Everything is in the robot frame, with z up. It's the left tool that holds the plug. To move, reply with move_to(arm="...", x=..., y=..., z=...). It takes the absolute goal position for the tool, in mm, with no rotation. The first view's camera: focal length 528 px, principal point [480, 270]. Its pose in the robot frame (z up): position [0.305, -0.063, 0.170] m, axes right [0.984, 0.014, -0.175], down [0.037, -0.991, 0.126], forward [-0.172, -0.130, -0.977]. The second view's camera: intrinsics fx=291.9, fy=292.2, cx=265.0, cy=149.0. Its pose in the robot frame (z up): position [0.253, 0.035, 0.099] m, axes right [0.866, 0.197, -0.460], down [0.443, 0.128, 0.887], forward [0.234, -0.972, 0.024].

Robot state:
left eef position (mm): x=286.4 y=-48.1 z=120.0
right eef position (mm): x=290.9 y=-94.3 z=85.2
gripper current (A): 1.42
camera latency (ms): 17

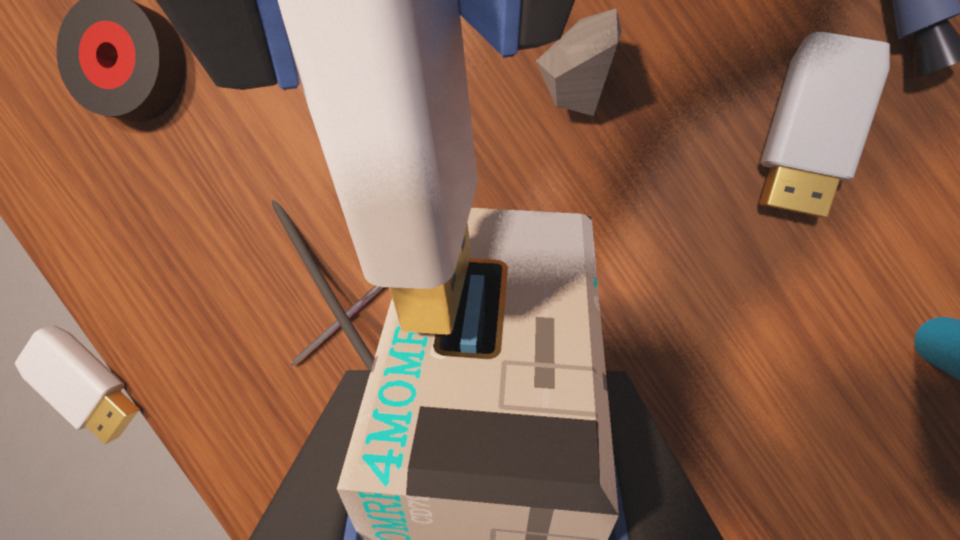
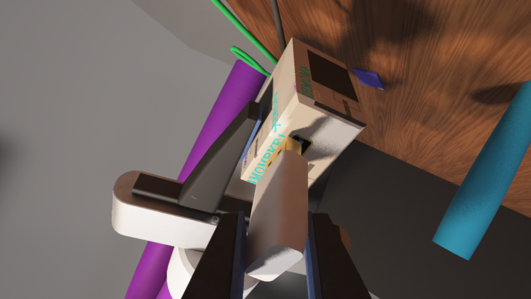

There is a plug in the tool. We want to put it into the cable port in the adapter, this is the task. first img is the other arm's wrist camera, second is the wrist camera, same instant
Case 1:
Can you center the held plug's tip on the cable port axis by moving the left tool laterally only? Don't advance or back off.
move_to(arm="left", x=291.2, y=-48.4, z=119.7)

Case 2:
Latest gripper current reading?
1.42 A

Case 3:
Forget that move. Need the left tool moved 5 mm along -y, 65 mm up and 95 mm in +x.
move_to(arm="left", x=381.4, y=-53.1, z=185.0)
